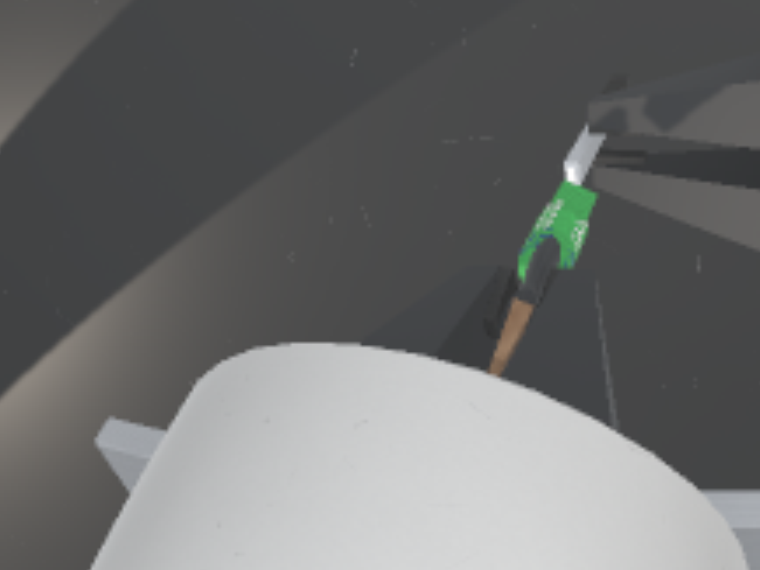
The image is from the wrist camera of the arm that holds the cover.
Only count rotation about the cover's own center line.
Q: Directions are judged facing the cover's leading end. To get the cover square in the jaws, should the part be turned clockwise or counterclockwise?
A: clockwise
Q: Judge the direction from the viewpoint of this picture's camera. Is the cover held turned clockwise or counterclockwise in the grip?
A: clockwise
